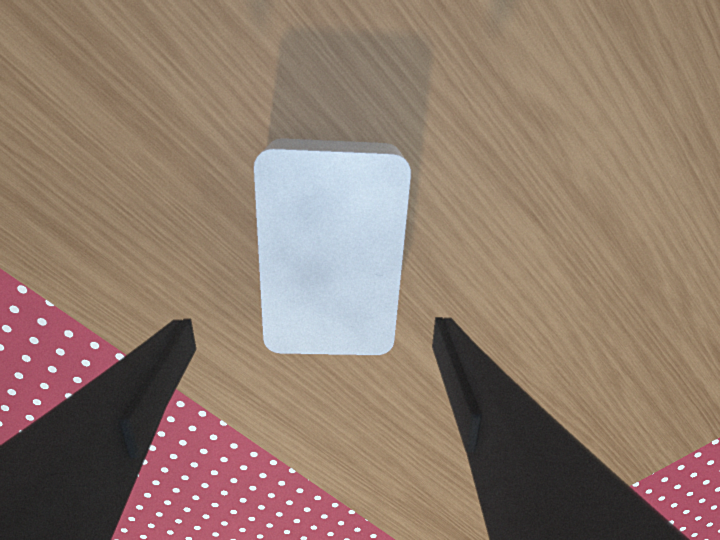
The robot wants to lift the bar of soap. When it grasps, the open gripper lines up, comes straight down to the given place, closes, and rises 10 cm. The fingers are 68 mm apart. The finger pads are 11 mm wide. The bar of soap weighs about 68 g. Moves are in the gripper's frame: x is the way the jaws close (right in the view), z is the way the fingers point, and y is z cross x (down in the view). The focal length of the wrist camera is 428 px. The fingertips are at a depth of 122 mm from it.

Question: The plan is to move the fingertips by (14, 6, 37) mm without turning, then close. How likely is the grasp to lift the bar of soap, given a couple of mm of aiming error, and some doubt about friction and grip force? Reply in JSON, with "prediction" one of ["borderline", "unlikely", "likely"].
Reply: {"prediction": "borderline"}

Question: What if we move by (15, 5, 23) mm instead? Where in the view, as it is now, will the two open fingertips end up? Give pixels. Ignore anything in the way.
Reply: (261, 306) and (461, 305)

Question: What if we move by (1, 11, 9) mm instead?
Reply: (213, 346) and (429, 345)

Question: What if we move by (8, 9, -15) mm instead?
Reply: (211, 395) and (468, 391)

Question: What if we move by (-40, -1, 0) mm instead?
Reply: (49, 332) and (294, 330)
